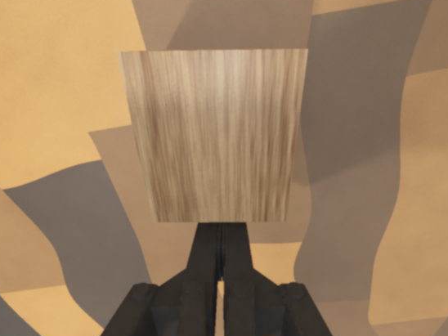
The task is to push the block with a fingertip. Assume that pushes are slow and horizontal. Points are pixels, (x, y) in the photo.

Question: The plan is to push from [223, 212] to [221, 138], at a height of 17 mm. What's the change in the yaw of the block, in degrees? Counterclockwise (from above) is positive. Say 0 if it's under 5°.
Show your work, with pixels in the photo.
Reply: In the photo, it goes mostly up.
The center of mass is at [219, 126]. Projected to the push's height, it's at [220, 120].
The push's line passes through the center of mass.
Pushing up, through the center of mass, slides it with almost no turn.
Answer: 0
